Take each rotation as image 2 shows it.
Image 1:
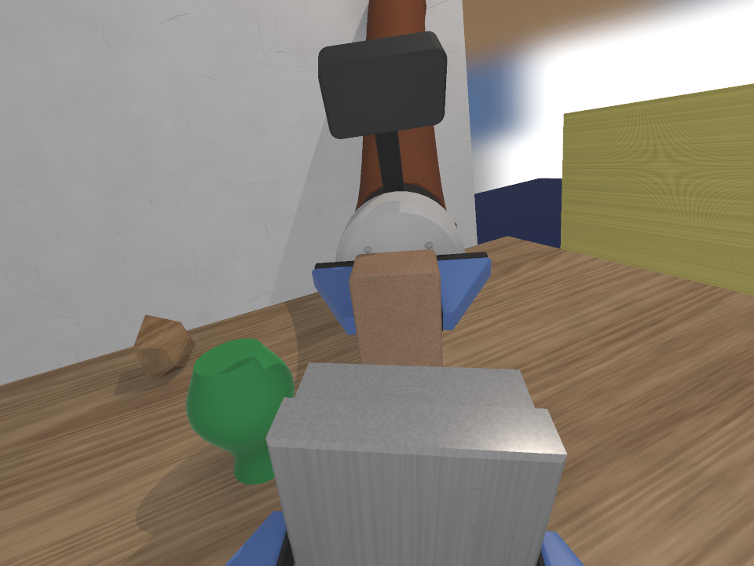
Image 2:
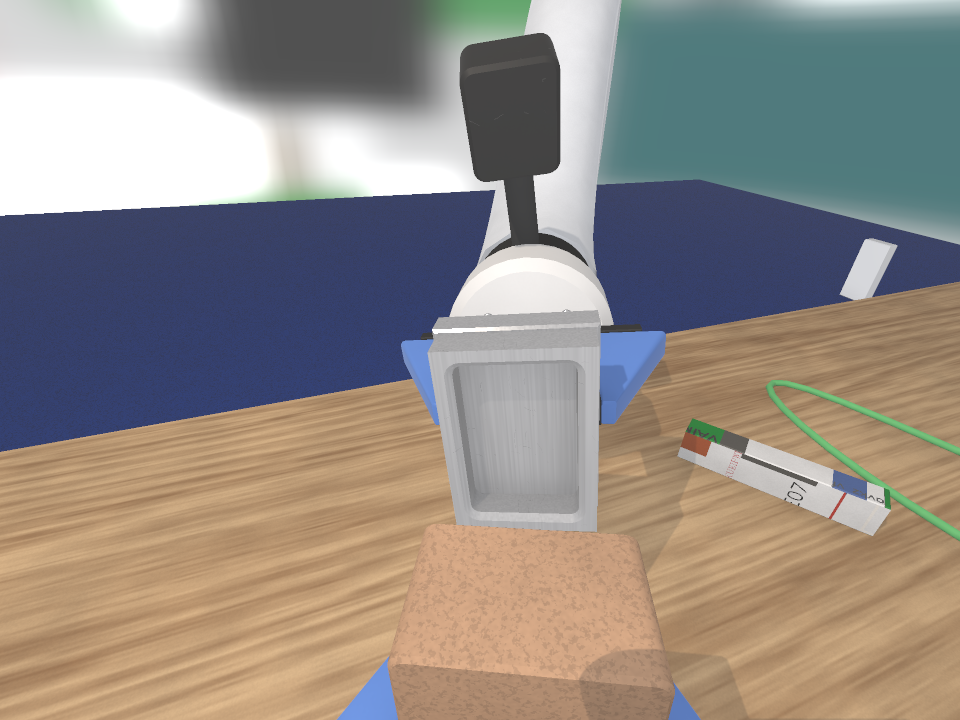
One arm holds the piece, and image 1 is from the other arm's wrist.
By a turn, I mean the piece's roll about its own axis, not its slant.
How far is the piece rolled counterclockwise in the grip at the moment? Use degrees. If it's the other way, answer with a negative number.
0

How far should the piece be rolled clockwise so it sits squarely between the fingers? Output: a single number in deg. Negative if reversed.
0
